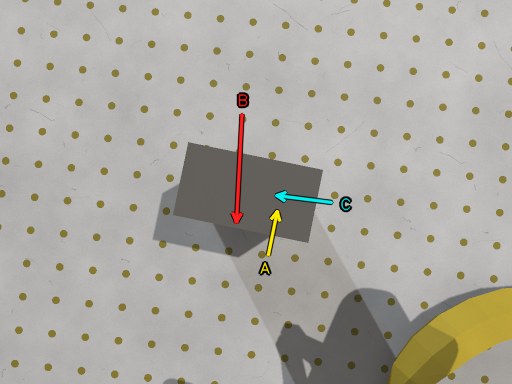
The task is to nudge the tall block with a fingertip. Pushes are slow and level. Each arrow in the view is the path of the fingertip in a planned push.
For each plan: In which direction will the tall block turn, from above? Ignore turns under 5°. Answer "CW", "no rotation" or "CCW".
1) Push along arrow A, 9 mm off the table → CCW
